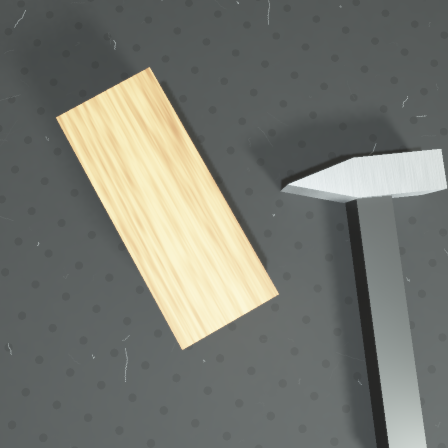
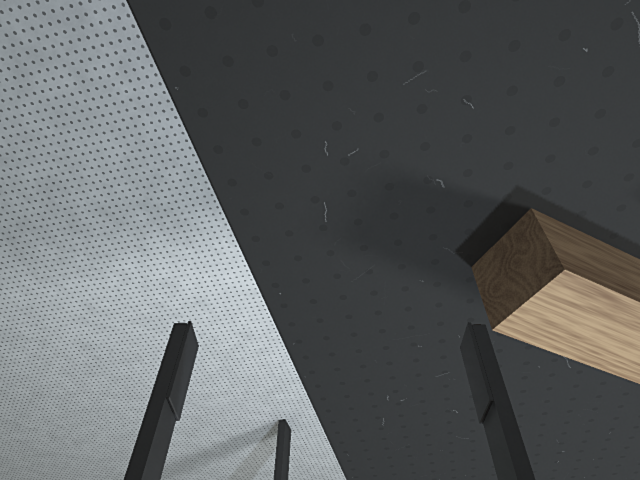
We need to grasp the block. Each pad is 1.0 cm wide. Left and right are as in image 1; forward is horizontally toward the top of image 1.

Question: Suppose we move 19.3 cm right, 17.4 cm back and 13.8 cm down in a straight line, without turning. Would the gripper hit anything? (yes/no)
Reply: no
